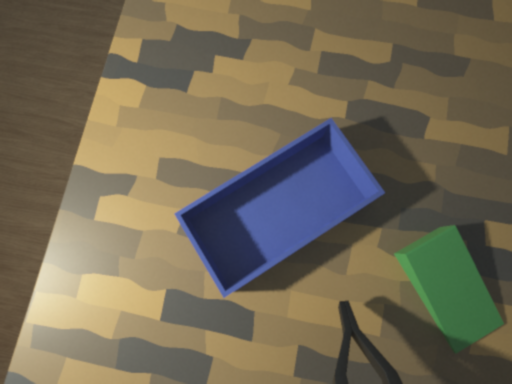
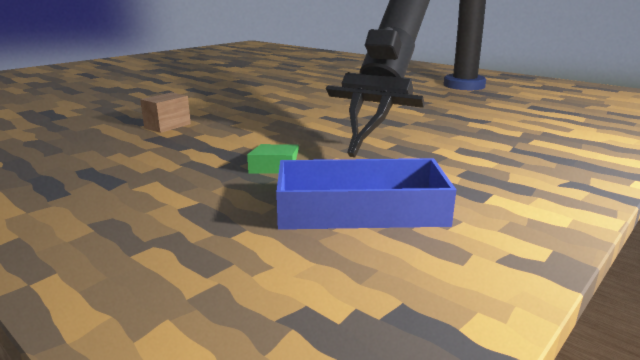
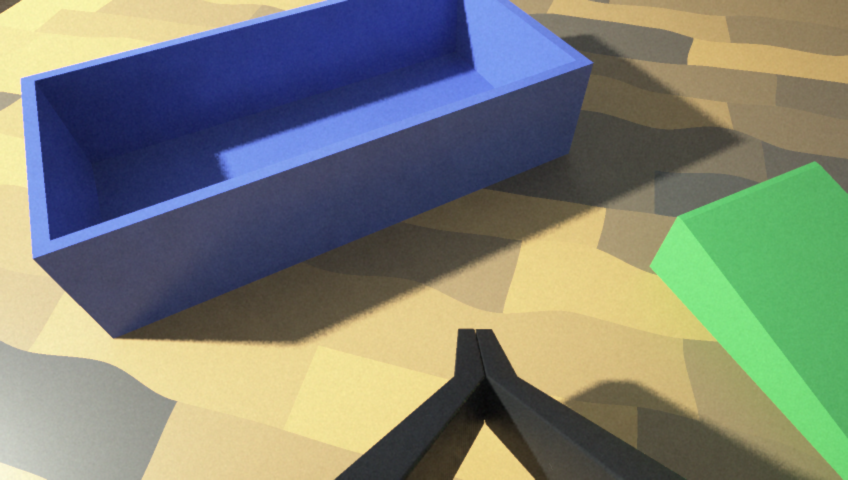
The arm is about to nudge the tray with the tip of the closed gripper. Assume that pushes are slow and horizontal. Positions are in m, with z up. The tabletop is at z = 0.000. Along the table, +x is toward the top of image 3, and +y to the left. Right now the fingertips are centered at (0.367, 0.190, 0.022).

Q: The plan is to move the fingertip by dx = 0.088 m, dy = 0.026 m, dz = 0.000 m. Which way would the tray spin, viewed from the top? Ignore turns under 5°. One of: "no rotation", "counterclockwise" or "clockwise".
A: counterclockwise

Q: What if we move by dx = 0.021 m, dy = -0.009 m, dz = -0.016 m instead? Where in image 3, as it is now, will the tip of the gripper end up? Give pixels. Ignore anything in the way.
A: (495, 311)

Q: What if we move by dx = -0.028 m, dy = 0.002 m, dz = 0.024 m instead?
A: (480, 431)

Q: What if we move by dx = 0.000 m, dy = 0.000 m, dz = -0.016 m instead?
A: (469, 375)
